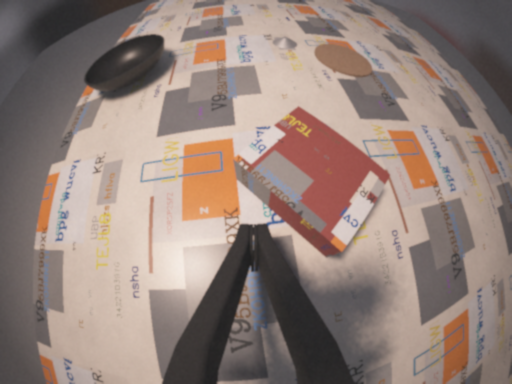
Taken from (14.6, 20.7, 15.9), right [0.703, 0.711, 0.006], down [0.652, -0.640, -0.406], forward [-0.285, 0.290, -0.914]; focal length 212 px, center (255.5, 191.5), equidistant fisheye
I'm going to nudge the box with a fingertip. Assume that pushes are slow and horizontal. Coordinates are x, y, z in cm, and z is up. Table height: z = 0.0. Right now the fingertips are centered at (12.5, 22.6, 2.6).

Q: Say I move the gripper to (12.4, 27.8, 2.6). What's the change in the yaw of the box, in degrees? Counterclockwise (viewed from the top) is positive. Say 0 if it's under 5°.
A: 0

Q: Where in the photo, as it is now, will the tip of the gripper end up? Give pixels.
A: (304, 184)
